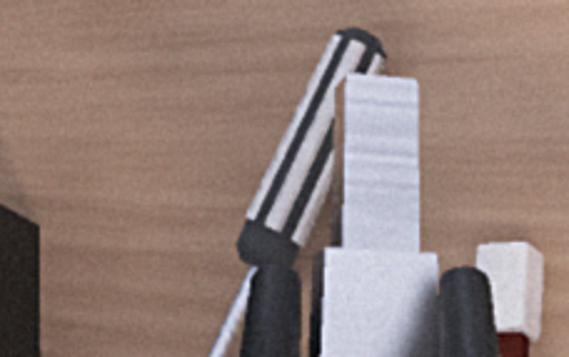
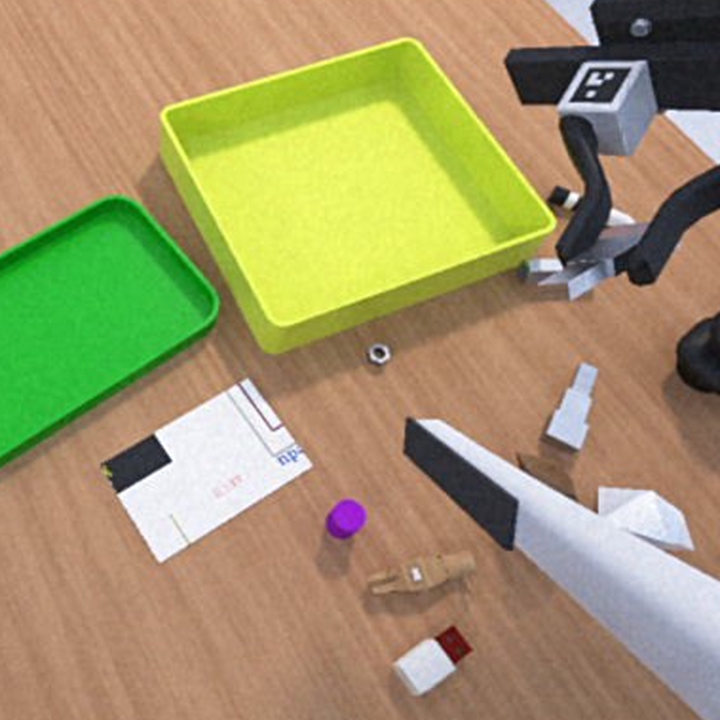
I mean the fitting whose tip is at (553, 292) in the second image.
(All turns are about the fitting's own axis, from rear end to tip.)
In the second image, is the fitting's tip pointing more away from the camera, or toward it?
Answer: Toward
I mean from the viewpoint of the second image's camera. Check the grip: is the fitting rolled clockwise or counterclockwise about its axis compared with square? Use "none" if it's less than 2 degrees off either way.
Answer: Counterclockwise
